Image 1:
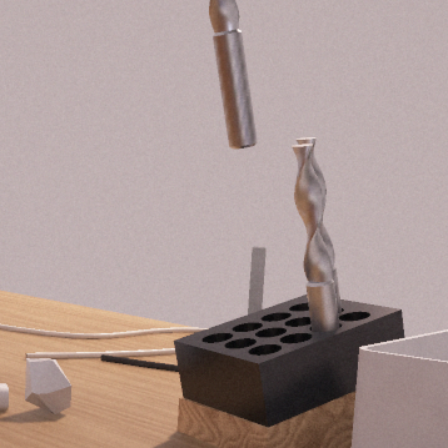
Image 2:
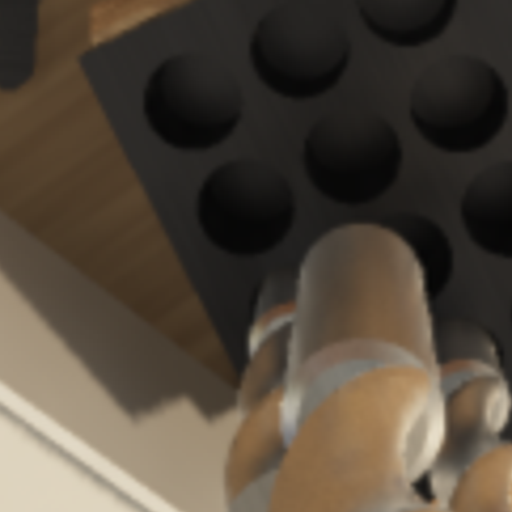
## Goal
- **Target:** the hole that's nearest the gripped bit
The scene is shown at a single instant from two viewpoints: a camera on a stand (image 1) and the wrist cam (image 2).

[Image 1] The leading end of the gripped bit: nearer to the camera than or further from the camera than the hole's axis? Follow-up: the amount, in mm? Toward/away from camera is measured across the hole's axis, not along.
Further, 0.4 mm

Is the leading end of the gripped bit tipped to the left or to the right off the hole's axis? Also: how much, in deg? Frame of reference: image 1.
Right, 0.1°

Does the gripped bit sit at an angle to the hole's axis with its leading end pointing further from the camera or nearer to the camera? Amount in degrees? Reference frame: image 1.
Further, 0.3°

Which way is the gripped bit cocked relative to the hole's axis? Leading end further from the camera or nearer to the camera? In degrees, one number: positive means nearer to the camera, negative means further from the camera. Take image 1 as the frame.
-0.3

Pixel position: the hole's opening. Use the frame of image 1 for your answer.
(270,332)

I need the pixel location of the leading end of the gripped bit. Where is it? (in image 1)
(243,146)

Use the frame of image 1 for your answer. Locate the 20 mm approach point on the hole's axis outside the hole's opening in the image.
(264,291)

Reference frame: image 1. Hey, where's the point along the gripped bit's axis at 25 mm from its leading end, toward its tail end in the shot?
(235,90)

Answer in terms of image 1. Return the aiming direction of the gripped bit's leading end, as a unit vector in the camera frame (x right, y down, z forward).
[0.17, 0.95, 0.26]

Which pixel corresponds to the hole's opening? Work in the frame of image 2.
(352,155)

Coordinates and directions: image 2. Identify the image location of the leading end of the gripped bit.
(360,282)

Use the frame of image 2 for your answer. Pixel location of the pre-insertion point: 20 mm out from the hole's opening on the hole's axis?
(353,177)

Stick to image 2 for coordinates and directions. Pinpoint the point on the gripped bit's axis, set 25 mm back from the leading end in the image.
(361,341)

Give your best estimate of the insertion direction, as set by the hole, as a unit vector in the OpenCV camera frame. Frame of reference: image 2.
[-0.02, -0.10, 0.99]

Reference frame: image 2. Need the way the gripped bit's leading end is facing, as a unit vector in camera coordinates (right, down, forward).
[-0.01, -0.10, 0.99]

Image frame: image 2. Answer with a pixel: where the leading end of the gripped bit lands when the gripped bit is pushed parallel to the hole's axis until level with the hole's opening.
(355,155)

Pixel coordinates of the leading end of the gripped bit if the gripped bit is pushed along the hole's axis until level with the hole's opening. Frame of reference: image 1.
(270,332)
